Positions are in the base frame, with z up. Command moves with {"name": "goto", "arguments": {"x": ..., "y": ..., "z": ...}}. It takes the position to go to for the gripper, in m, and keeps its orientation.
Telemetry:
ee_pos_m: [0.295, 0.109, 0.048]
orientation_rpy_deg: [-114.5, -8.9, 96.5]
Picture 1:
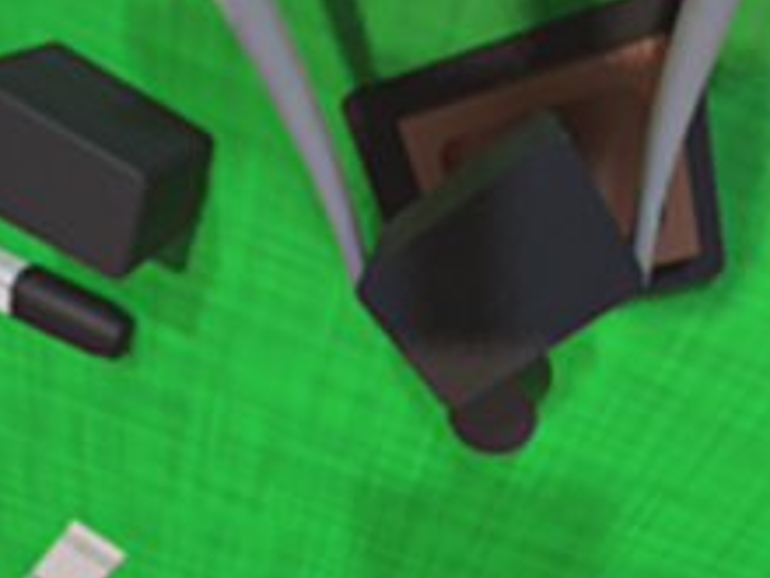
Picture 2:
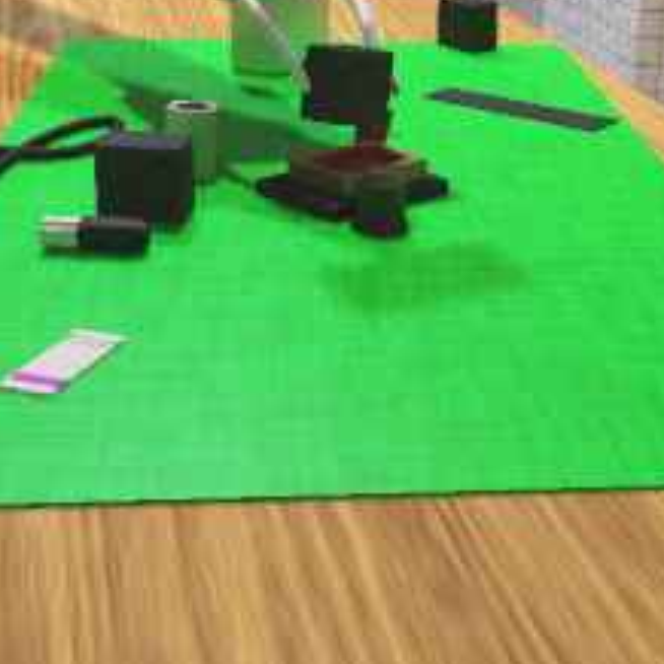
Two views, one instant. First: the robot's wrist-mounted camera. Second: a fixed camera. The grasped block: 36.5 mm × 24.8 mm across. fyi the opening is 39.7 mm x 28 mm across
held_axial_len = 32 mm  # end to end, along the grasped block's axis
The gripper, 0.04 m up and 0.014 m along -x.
{"name": "goto", "arguments": {"x": 0.281, "y": 0.109, "z": 0.088}}
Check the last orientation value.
[-114.5, -8.9, 96.5]
